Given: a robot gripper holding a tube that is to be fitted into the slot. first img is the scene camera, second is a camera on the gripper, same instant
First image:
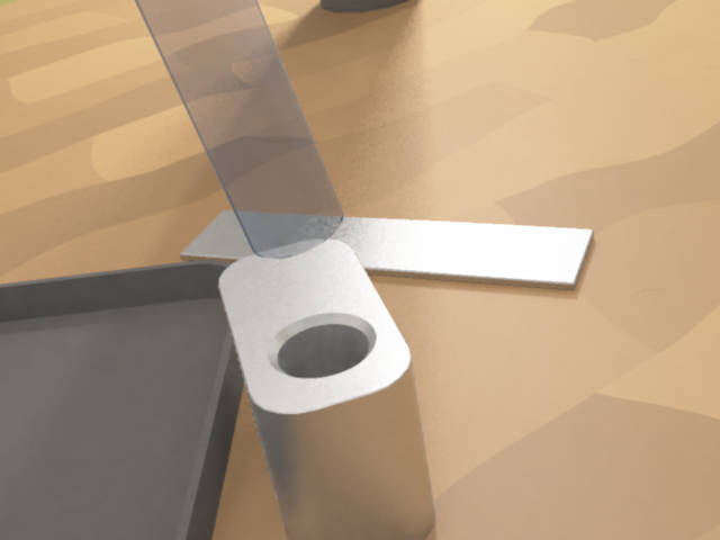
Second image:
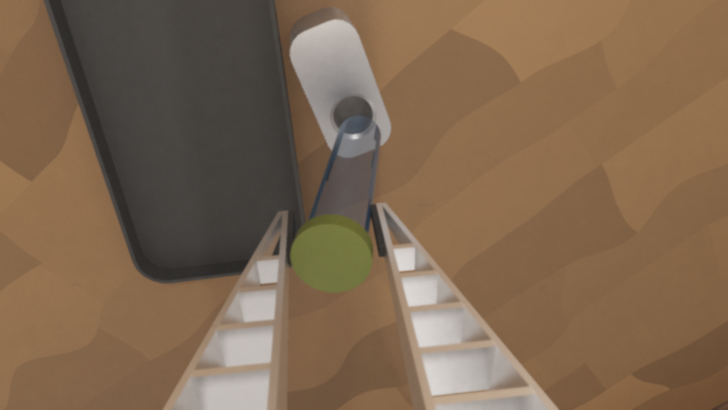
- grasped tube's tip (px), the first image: x=299, y=233
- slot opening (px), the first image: x=321, y=344
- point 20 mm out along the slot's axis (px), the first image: x=306, y=272
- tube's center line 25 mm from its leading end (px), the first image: x=254, y=133
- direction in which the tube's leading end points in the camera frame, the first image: [0.33, 0.81, 0.48]
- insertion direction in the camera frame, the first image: [0.15, 0.85, 0.51]
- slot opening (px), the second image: x=353, y=116
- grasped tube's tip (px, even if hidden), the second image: x=359, y=135
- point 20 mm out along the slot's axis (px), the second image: x=357, y=128
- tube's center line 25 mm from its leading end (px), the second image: x=355, y=155
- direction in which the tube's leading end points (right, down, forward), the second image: [0.08, -0.47, 0.88]
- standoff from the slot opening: 30.1 mm
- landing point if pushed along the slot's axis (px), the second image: x=353, y=117
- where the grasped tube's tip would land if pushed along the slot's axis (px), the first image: x=322, y=344
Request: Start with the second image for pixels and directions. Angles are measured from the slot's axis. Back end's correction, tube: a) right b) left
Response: a
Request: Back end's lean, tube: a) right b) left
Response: b
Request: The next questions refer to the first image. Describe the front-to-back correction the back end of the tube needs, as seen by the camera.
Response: Leaning toward the camera
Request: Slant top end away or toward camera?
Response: toward
